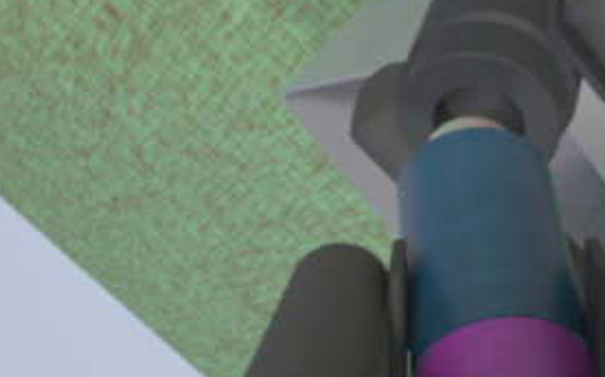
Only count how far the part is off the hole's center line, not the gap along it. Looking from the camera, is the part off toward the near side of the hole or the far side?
Near side
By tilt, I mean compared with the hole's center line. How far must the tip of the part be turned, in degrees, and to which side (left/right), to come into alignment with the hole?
15.9 degrees, right
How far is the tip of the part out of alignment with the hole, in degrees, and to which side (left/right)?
15.9 degrees, left
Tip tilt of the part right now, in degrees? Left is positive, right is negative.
+15.9°
